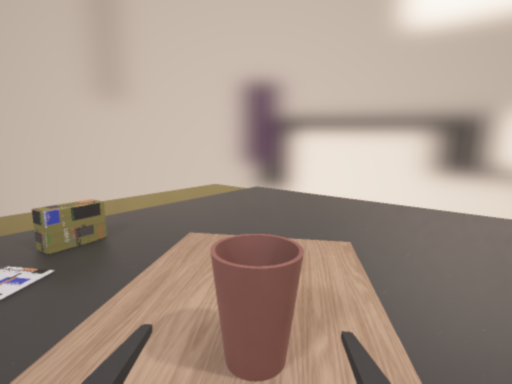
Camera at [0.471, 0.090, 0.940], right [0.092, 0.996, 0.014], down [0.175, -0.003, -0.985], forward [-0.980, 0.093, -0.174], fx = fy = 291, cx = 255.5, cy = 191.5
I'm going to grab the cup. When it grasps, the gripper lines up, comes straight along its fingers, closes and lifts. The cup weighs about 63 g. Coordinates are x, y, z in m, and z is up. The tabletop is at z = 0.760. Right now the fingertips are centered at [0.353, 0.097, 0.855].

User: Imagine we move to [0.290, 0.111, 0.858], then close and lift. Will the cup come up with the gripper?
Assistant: No.

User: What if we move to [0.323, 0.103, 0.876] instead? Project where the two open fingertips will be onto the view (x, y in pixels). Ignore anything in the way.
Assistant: [175, 258] and [333, 262]

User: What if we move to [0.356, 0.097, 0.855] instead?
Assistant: [150, 332] and [343, 339]
